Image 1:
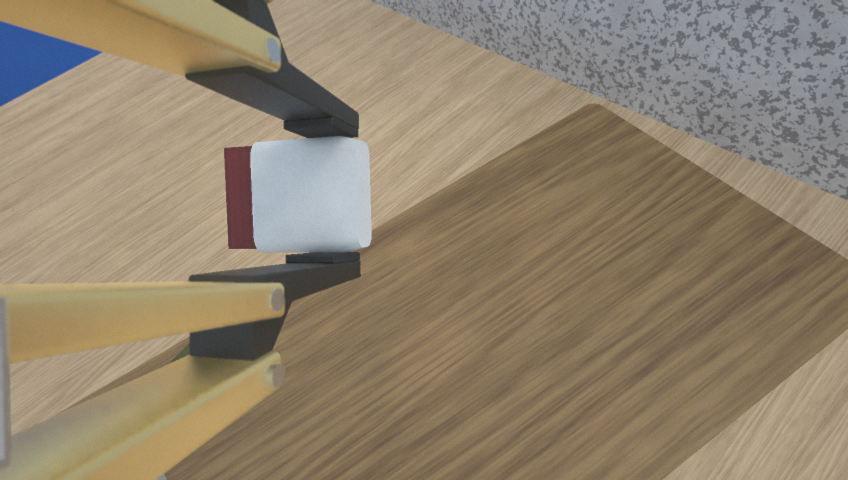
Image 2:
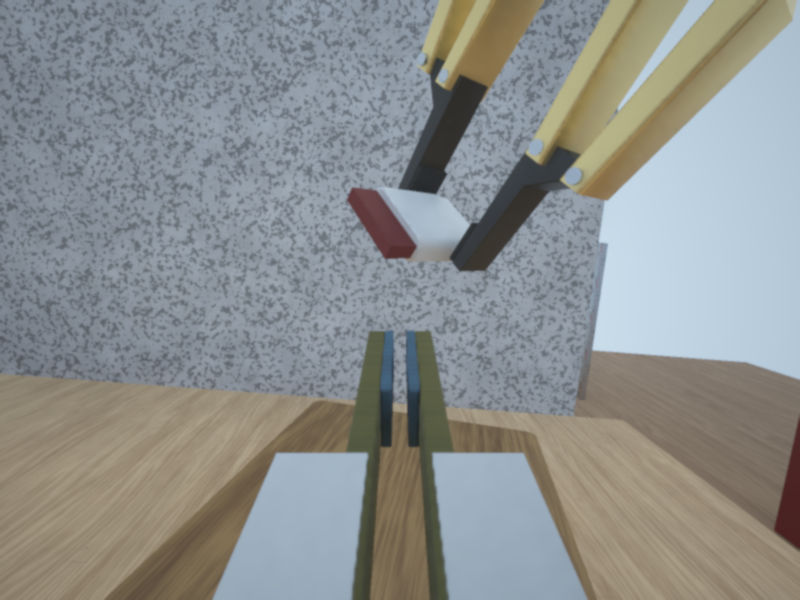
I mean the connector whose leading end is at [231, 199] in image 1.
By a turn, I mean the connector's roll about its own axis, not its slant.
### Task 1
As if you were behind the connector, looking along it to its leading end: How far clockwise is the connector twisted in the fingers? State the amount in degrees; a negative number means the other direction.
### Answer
-2
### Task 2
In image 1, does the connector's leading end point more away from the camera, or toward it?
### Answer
Away
